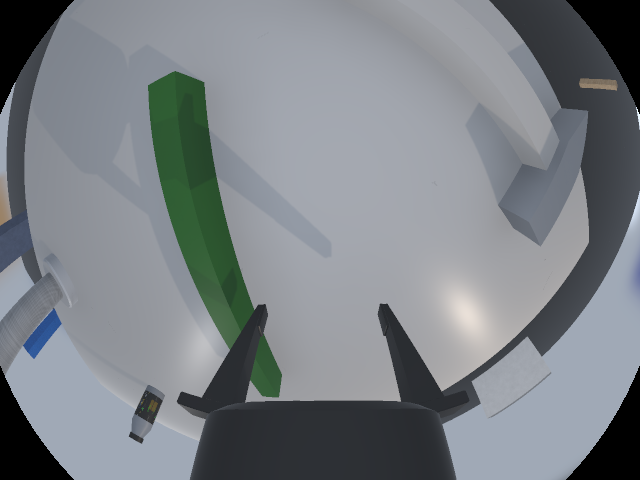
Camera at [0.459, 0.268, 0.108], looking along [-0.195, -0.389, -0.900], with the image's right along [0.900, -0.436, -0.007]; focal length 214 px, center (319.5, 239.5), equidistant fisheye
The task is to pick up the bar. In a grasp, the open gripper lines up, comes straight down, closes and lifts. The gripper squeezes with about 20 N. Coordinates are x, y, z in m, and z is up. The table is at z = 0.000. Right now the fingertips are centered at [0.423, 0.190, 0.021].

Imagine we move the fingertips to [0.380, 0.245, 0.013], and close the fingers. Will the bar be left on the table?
No

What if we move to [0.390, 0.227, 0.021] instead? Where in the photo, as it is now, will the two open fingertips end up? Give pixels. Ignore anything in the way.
[190, 279] and [296, 284]
